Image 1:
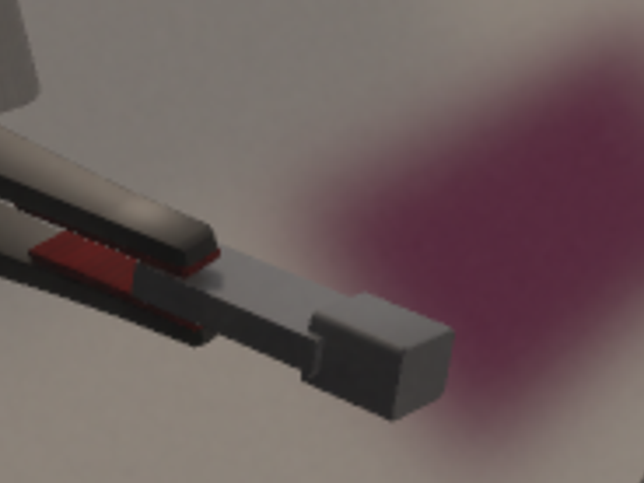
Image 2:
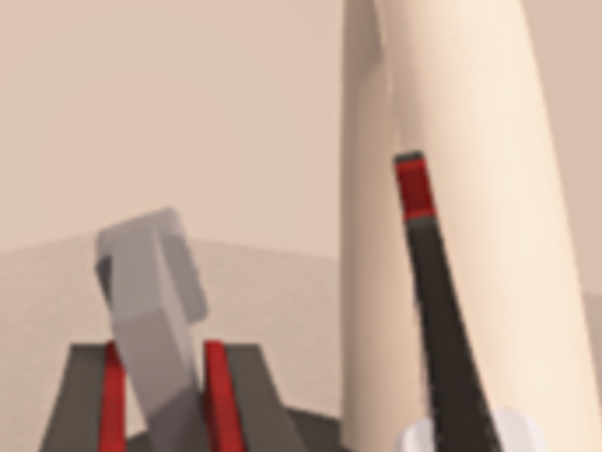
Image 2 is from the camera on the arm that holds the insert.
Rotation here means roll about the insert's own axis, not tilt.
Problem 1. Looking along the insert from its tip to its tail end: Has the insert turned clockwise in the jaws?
yes

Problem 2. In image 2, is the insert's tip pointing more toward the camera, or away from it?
away

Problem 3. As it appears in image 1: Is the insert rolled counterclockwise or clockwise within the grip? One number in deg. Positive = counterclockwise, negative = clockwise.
-19
